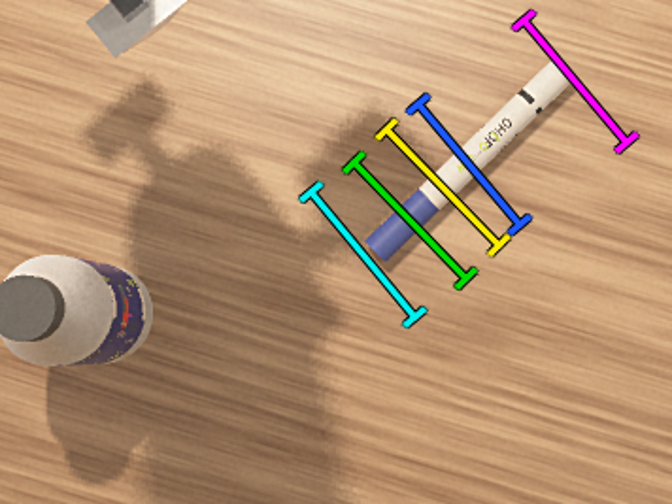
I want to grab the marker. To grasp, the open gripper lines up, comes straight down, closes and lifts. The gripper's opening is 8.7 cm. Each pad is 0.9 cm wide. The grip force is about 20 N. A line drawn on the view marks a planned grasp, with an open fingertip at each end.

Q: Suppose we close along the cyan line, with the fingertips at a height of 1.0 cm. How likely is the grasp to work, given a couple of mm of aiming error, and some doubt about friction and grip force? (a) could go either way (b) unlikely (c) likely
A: b
